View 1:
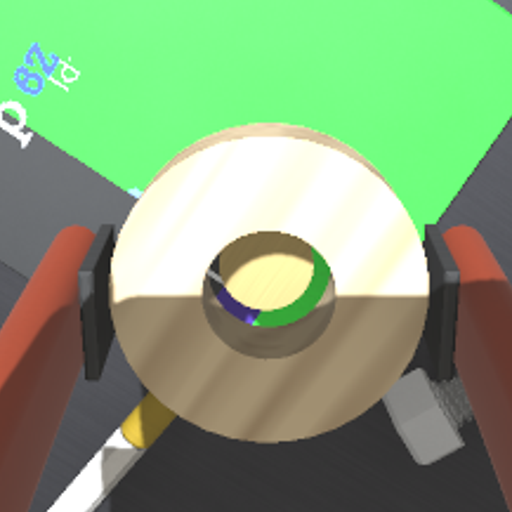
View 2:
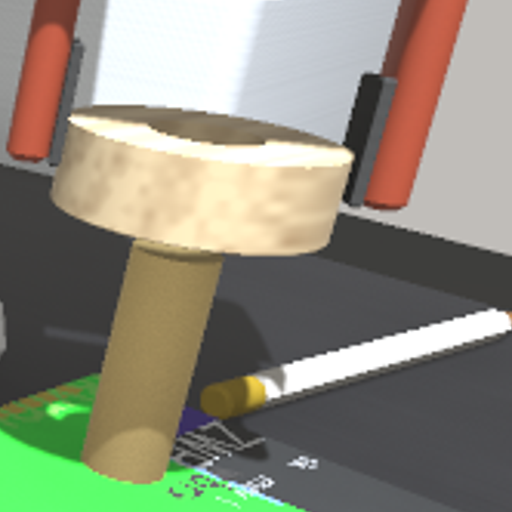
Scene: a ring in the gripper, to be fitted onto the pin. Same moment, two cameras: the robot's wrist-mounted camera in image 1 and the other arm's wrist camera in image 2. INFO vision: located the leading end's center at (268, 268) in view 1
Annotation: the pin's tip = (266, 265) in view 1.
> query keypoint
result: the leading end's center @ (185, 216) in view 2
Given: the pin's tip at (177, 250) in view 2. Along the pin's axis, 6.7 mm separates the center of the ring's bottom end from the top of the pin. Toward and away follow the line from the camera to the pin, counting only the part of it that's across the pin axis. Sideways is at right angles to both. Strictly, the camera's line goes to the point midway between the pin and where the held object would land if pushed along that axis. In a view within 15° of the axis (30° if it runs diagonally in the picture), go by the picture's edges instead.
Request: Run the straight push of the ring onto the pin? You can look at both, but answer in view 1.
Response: Yes. It's lined up and straight, so slide it straight on.
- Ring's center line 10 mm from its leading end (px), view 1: (268, 286)
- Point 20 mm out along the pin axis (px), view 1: (265, 300)
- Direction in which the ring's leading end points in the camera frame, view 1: [0.00, -0.23, 0.97]
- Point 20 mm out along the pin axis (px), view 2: (205, 142)
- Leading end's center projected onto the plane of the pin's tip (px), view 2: (176, 251)
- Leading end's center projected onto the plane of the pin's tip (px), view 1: (268, 257)
